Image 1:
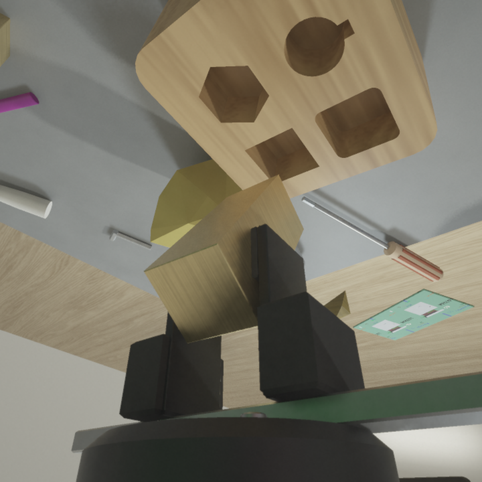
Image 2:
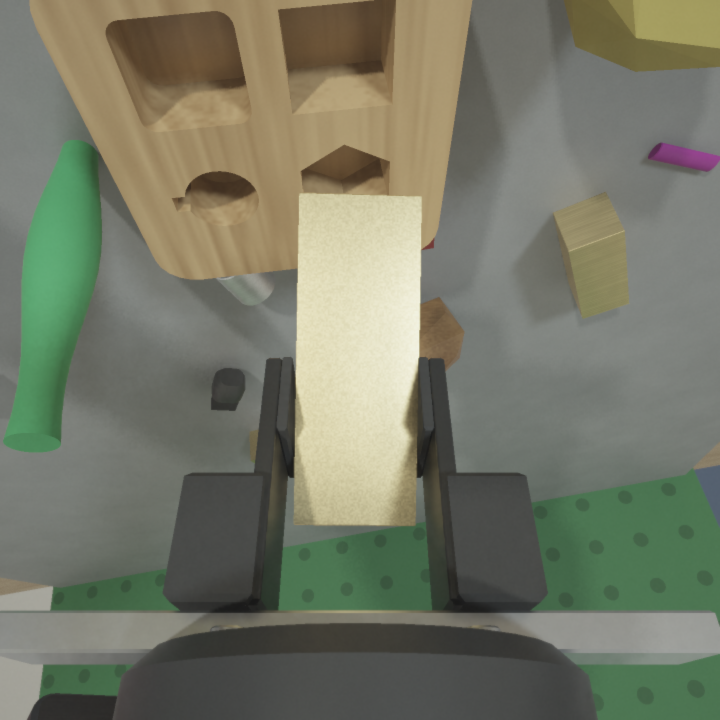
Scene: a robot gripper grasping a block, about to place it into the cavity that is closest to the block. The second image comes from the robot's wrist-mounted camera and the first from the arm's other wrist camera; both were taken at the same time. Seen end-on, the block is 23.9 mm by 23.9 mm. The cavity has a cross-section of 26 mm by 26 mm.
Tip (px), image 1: (264, 212)
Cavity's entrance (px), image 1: (282, 158)
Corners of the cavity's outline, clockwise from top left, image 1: (244, 150), (292, 127), (319, 166), (273, 184)
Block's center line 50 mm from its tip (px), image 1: (221, 270)
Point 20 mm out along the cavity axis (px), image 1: (278, 189)
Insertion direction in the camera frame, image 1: [0.15, -0.82, 0.55]
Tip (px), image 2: (358, 210)
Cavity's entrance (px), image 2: (340, 61)
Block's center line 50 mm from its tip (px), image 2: (354, 441)
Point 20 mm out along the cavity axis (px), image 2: (350, 115)
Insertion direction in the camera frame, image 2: [-0.13, -0.86, 0.49]
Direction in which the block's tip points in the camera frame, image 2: [0.02, -1.00, -0.01]
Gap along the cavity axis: 40 mm
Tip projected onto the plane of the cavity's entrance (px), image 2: (337, 93)
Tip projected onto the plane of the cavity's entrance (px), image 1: (274, 145)

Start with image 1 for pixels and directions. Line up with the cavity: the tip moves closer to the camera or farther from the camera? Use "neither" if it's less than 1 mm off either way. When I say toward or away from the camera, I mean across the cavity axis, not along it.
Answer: Farther

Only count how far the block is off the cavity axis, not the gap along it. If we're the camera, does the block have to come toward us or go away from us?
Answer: away from us

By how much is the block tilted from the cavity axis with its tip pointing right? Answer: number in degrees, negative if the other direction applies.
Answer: +11

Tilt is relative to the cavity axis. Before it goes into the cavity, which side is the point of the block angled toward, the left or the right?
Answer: It's angled toward the right.

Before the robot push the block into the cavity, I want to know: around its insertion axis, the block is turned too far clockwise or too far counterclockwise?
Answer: Too far clockwise

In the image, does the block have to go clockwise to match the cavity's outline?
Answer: No.

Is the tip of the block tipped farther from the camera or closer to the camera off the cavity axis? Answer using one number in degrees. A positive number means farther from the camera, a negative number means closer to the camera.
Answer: +29

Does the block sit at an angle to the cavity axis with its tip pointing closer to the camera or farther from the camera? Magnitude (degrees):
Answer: Farther, 29°

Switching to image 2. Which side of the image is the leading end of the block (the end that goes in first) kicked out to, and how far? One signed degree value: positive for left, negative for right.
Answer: -11°

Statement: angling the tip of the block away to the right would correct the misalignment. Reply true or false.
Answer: false
